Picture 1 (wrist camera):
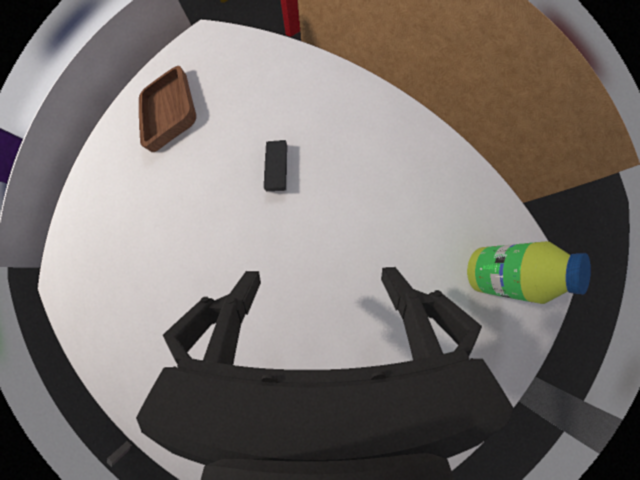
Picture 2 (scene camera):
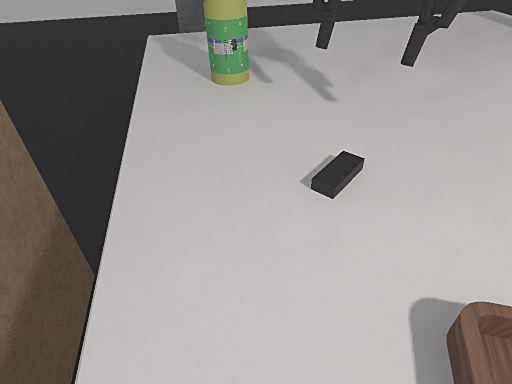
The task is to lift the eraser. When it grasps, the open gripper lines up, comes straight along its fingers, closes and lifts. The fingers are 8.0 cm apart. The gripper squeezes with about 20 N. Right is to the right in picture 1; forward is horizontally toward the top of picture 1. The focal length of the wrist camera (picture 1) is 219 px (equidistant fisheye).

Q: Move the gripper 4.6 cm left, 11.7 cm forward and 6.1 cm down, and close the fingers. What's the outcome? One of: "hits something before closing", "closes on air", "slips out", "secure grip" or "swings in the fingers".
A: secure grip

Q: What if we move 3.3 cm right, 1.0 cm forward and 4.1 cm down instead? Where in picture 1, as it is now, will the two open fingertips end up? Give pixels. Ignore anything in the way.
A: (311, 261) and (403, 257)

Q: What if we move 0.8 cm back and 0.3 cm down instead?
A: (261, 288) and (380, 284)
